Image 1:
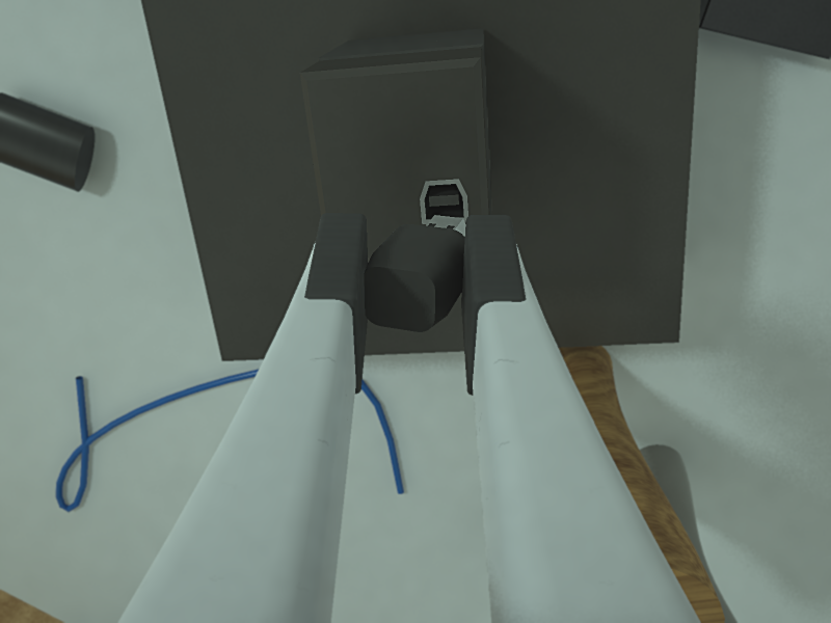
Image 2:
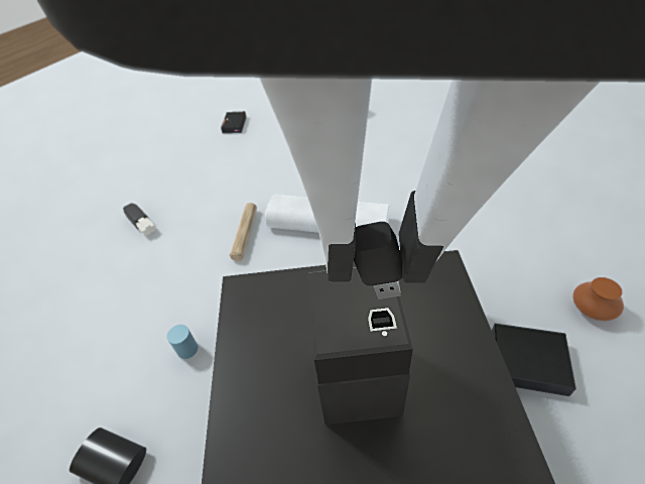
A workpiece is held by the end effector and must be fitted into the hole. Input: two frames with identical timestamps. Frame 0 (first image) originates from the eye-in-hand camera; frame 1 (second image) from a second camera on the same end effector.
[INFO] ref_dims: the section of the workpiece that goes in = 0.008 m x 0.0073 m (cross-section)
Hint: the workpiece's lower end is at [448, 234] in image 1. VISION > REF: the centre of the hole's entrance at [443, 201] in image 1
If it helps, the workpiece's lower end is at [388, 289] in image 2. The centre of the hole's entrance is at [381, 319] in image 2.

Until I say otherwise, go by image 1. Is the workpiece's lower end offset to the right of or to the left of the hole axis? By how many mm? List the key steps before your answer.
Tip at [448, 234], hole at [443, 201]
Gap along the axis ≈ 19.9 mm
Pushed straight in, it lands at [452, 203]
Its miss has a component of 9.4 px to the right
Scale that way ≈ 4.65 px/mm
Offset = 9.4 / 4.65 = 2.0 mm
Answer: right, 2.0 mm

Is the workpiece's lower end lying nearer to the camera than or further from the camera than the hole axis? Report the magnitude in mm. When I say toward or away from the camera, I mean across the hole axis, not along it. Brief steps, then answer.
Image 1: tip at [448, 234], hole at [443, 201]
Image 2: tip at [388, 289], hole at [381, 319]
Let g be the gap along the axis, d the offset away from image 1's camera, and s the offset to the right in image 1
s ≈ 2.0 mm
In image 1 it looks 5.9 mm out along the axis: 0.29 g + 0.96 d - 0.02 s = 5.9
In image 2 it looks 10.6 mm out along the axis: 0.54 g - 0.84 d + 0.01 s = 10.6
Solving: g = 19.9 mm, d = 0.2 mm
Answer: further, 0.2 mm

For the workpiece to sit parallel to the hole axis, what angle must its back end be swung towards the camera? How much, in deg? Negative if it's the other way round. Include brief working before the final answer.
Tip at [448, 234]
20 mm back along its center line: [417, 275]
If it were straight, that would be at [443, 273]
The difference has a component of 7.2 px further from the camera
At about 5.52 px/mm, that's 7.2 / 5.52 = 1.3 mm
Its back end leans asin(1.3 / 20) = 4° that way, so its tip points nearer to the camera
Answer: +4

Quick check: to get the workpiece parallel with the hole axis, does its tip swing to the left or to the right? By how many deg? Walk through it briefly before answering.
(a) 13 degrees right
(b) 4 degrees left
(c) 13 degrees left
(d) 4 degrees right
Tip at [448, 234]
20 mm back along its center line: [417, 275]
If it were straight, that would be at [443, 273]
The difference has a component of 26.1 px to the left
At about 5.96 px/mm, that's 26.1 / 5.96 = 4.4 mm
Its back end leans asin(4.4 / 20) = 13° that way, so its tip points to the right
Answer: c

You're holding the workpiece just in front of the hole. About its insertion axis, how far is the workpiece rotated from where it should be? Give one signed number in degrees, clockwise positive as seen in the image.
+6°
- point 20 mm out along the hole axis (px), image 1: [438, 231]
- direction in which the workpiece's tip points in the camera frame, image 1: [0.30, -0.44, 0.85]
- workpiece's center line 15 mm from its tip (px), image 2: [380, 264]
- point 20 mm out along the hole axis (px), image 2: [383, 288]
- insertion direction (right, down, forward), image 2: [0.07, 0.68, 0.73]
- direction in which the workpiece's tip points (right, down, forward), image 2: [0.30, 0.63, 0.72]
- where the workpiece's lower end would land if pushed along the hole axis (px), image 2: [386, 320]
